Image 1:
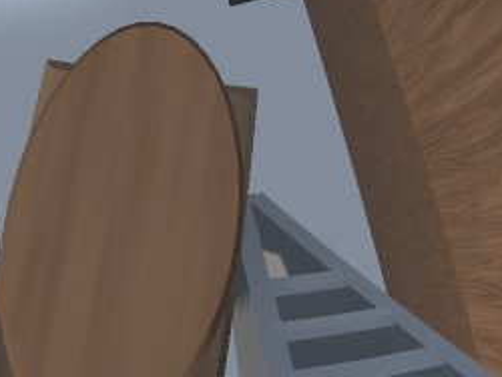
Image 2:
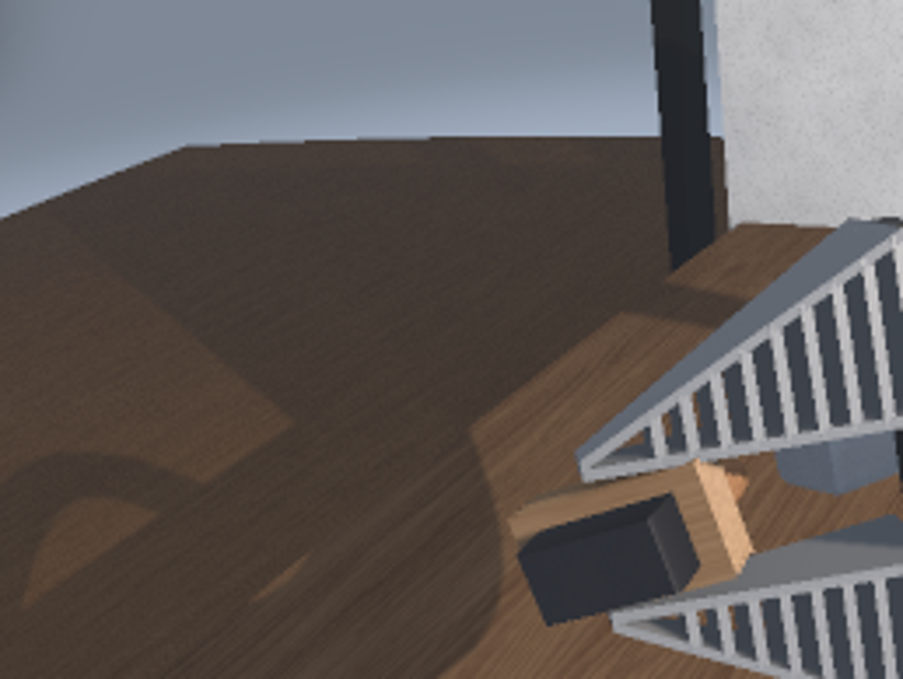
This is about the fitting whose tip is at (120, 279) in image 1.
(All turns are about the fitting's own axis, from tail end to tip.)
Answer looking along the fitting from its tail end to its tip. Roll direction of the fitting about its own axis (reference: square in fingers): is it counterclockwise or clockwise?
Clockwise

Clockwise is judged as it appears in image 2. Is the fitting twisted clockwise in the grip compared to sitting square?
No

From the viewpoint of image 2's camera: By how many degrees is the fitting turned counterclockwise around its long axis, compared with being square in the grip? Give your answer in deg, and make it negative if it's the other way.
11

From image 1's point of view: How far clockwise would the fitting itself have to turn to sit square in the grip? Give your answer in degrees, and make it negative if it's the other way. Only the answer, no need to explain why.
-11

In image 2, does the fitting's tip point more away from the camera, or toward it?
Toward
